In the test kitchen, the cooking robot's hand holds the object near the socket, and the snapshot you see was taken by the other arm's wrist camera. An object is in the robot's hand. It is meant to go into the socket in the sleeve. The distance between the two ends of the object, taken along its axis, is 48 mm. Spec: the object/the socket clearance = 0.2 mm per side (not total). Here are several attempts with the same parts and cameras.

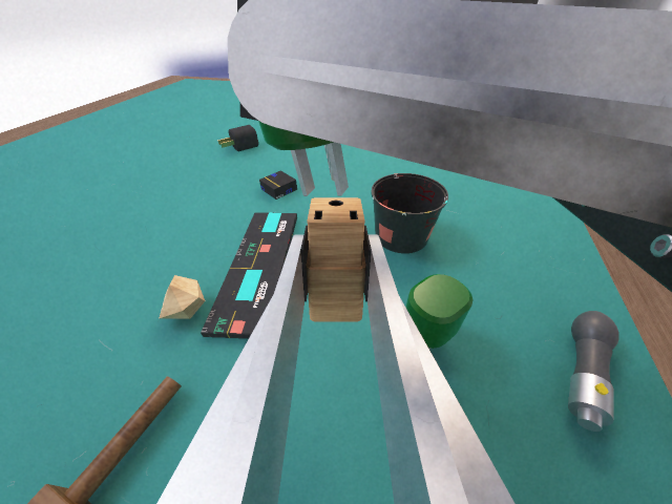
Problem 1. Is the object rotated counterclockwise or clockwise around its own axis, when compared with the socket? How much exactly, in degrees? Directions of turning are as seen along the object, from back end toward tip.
23° clockwise
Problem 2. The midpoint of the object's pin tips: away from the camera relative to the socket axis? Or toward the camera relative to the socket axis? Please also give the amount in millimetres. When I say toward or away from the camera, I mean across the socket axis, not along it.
2.7 mm toward

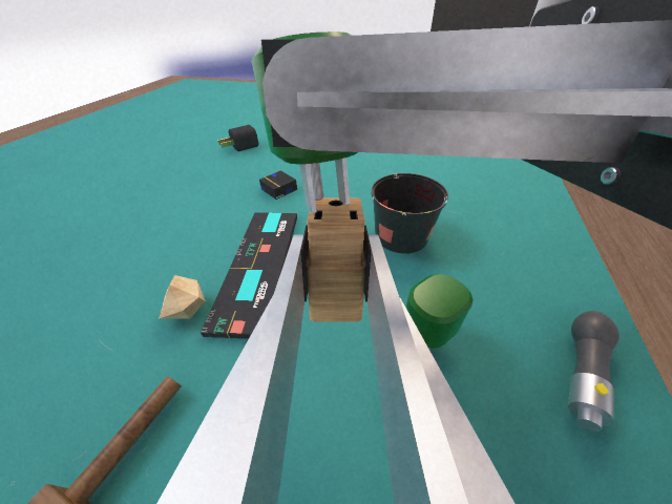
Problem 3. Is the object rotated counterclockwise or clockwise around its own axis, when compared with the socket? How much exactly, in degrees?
23° counterclockwise

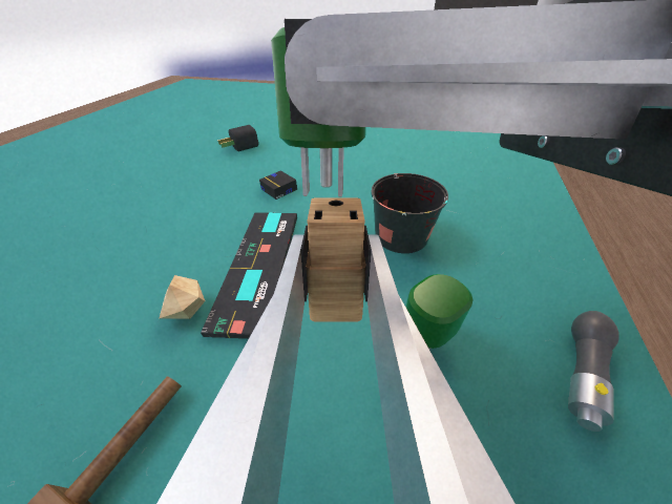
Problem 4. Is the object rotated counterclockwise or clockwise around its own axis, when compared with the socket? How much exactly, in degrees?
4° clockwise
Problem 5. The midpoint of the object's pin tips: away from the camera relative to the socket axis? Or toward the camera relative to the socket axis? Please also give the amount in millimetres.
6.7 mm away

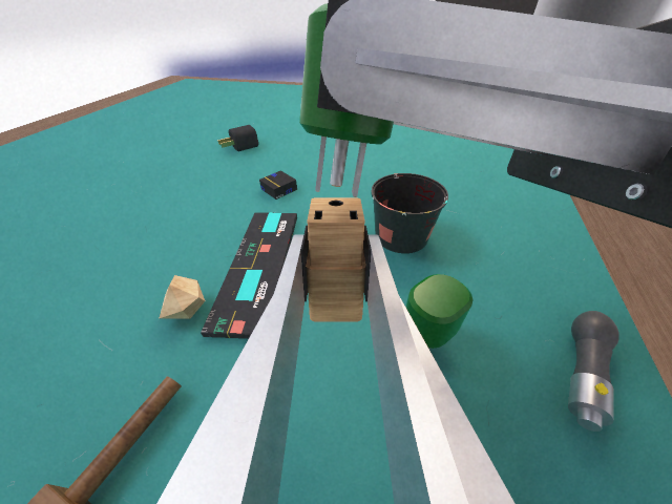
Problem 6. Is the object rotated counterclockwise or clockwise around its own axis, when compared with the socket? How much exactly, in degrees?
0°
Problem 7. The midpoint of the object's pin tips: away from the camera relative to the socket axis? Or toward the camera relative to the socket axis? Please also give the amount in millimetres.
0.0 mm

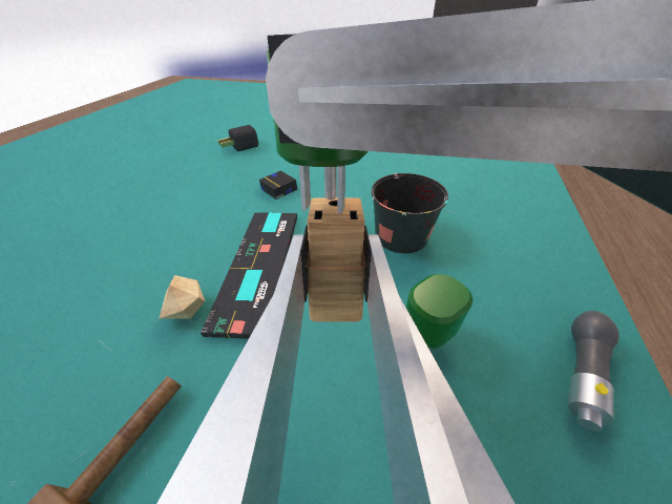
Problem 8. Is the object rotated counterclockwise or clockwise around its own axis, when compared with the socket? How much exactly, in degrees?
12° clockwise
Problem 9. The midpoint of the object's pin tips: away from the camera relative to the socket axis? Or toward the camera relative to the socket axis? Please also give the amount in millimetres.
0.1 mm toward

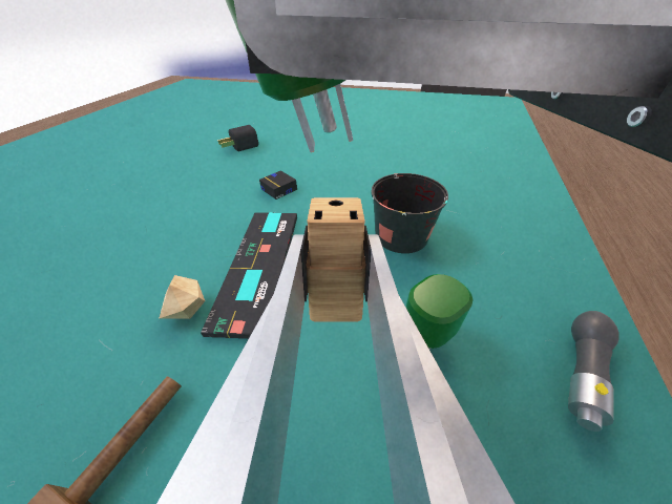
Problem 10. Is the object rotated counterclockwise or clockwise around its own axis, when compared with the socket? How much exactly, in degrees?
0°
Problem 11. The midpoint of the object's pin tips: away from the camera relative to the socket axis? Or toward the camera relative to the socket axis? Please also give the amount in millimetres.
3.1 mm away
